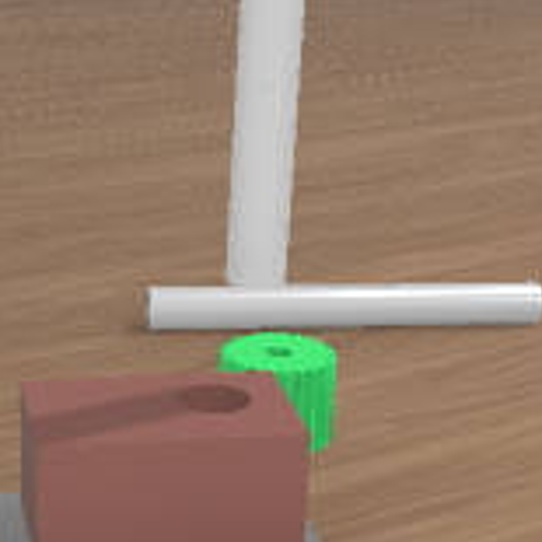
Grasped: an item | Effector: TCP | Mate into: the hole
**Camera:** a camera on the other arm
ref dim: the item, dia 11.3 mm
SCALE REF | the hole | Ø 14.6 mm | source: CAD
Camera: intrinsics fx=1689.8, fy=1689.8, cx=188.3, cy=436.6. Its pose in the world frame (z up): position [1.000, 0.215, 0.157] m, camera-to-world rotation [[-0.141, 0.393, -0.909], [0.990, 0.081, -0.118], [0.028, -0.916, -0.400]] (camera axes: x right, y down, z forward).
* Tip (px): [255, 280]
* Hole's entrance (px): [214, 398]
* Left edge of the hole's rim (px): [176, 397]
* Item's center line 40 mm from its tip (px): [268, 70]
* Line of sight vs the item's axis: 71°
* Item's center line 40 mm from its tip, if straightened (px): [264, 69]
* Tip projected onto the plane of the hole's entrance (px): [250, 386]
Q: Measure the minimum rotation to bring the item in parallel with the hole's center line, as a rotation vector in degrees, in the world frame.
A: [1, -1, 0]
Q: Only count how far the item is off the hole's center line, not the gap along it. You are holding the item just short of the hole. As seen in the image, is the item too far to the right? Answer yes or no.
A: Yes
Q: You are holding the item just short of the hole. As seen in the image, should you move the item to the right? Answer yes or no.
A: No
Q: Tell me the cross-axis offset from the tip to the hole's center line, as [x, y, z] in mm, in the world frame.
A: [7.7, -6.2, 0.0]
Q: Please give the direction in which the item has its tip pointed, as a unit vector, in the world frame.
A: [-0.02, -0.02, -1.00]
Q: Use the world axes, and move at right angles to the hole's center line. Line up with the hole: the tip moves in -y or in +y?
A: -y
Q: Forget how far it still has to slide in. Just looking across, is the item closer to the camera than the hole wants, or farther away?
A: farther away
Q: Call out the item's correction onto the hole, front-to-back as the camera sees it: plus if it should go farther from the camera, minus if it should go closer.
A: -7.0 mm
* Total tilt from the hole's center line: 1°
